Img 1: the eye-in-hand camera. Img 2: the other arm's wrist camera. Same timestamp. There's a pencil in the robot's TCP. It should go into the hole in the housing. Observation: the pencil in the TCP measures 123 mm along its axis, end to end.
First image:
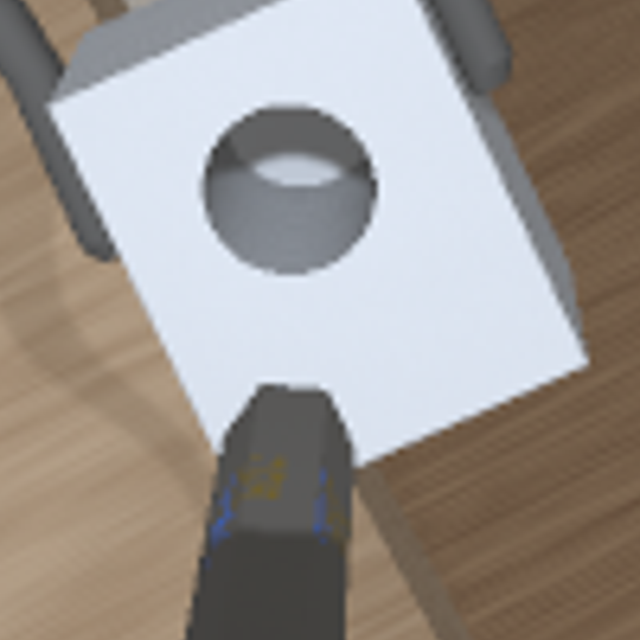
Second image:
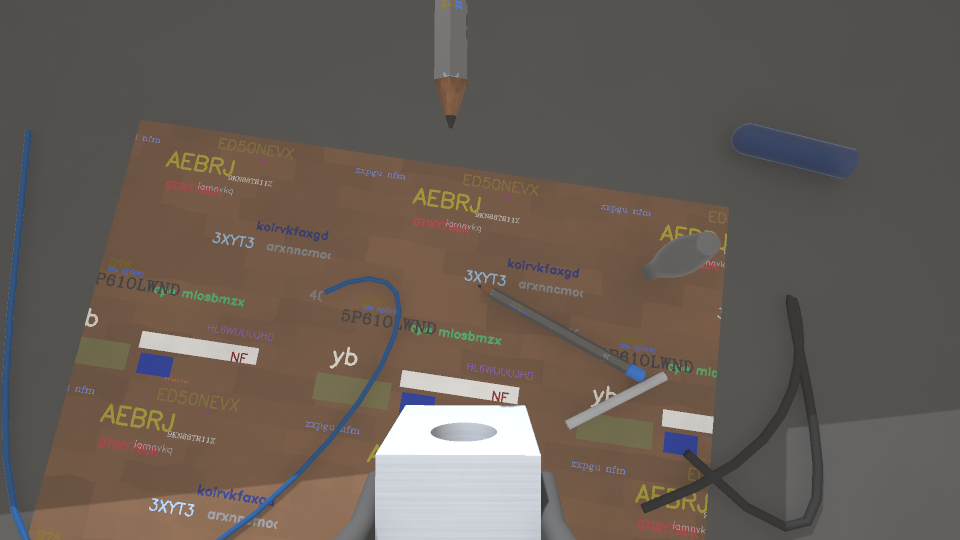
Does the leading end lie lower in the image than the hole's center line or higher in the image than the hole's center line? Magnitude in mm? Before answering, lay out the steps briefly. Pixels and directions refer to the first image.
Leading end at (295, 396), hole at (289, 190)
Gap along the axis ≈ 68.0 mm
Pushed straight in, it lands at (319, 167)
Its miss has a component of 22.7 px toward the top of the picture
Scale that way ≈ 11.51 px/mm
Offset = 22.7 / 11.51 = 2.0 mm
=> 2.0 mm higher

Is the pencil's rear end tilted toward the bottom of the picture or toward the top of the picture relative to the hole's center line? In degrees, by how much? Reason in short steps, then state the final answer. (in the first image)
Leading end at (295, 396)
30 mm back along its center line: (276, 546)
If it were straight, that would be at (279, 546)
The difference has a component of 0.1 px toward the top of the picture
At about 16.95 px/mm, that's 0.1 / 16.95 = 0.0 mm
Its rear end leans asin(0.0 / 30) = 0° that way
=> 0°

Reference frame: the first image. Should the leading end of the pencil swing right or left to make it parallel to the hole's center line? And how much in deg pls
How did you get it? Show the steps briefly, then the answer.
Leading end at (295, 396)
30 mm back along its center line: (276, 546)
If it were straight, that would be at (279, 546)
The difference has a component of 2.7 px left
At about 17.55 px/mm, that's 2.7 / 17.55 = 0.2 mm
Its rear end leans asin(0.2 / 30) = 0° that way
=> 0°

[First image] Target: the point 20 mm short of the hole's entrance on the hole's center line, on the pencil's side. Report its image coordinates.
(281, 247)

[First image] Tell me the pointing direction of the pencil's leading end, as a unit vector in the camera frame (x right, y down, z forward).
[0.04, -0.13, 0.99]

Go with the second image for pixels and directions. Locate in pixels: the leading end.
(450, 127)

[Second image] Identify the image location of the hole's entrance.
(463, 431)

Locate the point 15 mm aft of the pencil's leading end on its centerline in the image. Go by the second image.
(451, 61)

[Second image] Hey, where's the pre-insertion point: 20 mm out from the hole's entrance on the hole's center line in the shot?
(464, 342)

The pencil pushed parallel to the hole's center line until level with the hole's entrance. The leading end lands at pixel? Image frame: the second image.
(449, 432)
